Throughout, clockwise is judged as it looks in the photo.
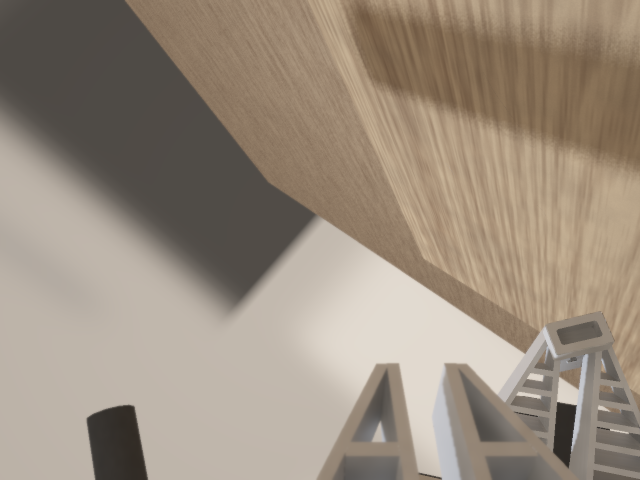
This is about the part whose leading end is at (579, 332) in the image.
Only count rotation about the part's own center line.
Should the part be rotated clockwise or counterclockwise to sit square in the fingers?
Clockwise
